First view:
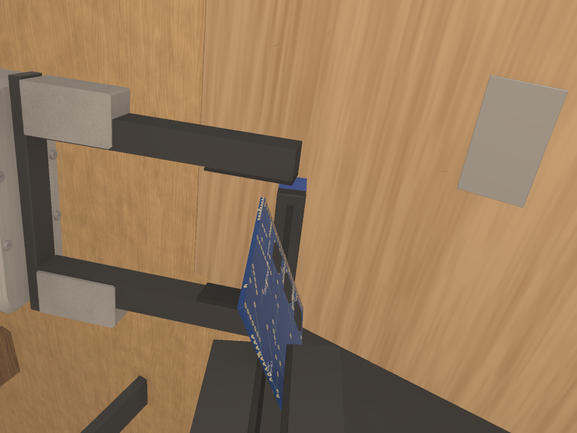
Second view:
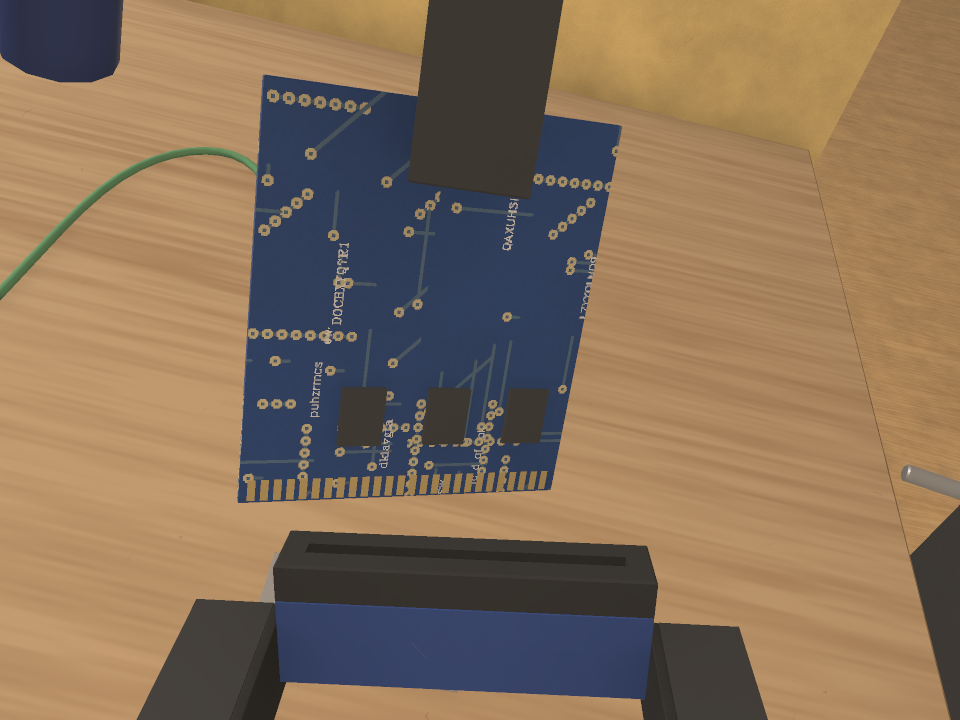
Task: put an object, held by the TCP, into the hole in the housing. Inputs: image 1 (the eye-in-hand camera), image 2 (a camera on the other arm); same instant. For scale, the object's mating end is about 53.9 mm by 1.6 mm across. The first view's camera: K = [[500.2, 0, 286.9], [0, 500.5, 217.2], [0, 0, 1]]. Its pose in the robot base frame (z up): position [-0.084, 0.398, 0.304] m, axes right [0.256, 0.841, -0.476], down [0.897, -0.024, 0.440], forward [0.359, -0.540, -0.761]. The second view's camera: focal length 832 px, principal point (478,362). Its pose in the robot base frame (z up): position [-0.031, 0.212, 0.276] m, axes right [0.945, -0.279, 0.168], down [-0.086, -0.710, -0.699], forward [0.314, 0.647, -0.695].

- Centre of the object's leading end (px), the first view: (283,255)
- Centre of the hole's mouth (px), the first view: (283,265)
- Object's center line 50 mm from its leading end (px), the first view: (273,346)
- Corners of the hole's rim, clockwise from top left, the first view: (286,205), (293,205), (279,320), (273,319)
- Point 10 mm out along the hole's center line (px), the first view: (281,277)
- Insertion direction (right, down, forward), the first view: [0.05, -0.38, 0.92]
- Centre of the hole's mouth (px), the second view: (466,554)
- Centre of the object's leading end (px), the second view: (404,494)
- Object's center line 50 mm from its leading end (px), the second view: (444,195)
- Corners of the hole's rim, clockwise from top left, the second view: (308,543), (625,557), (627,566), (305,552)
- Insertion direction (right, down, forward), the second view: [-0.03, 0.94, 0.33]
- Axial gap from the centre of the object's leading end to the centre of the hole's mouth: 11.4 mm
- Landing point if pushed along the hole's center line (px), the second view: (404,553)
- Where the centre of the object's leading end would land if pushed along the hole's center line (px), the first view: (284,243)
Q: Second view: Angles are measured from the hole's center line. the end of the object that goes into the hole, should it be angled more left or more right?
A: right
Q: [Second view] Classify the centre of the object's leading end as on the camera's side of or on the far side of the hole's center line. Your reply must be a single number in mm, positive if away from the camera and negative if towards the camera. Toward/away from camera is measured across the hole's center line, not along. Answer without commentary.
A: 0.5
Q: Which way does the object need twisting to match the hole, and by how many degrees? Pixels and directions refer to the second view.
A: Clockwise, 22°
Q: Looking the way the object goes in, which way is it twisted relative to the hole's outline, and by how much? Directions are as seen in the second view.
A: Counterclockwise, 22°
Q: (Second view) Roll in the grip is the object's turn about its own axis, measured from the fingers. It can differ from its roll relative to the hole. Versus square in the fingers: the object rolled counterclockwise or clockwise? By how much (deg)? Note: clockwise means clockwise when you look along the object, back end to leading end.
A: Counterclockwise, 18°
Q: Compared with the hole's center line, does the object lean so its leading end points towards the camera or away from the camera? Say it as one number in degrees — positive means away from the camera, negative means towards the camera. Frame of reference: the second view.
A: 0
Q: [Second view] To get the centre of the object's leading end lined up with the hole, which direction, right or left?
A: Right
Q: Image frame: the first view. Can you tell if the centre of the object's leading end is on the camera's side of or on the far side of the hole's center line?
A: Camera's side
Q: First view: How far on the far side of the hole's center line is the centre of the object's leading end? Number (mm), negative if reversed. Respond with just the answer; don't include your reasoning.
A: -10.6
